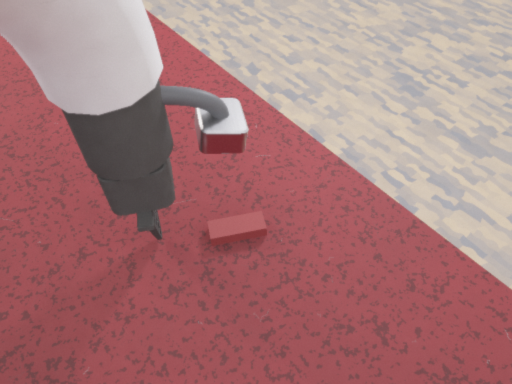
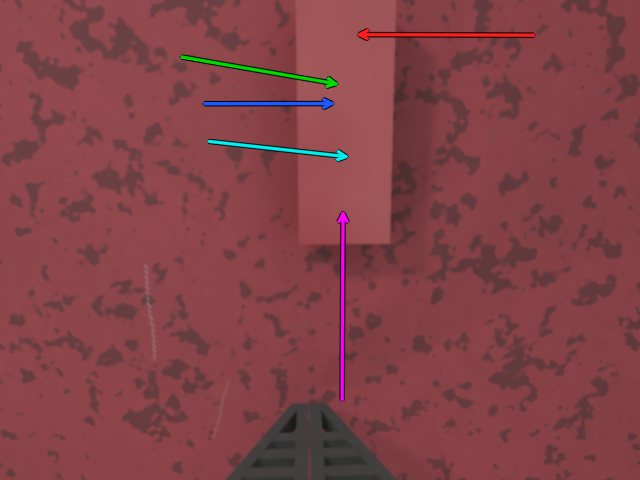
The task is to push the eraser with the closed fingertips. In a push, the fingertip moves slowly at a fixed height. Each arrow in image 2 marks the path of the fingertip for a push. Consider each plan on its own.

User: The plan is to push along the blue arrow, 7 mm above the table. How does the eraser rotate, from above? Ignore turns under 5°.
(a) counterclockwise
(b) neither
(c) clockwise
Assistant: c

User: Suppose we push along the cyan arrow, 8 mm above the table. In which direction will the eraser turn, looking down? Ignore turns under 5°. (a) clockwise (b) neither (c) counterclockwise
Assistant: c

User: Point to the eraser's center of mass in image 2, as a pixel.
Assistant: [343, 128]

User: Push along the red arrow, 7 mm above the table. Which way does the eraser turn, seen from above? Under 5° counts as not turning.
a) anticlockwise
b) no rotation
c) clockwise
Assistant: a
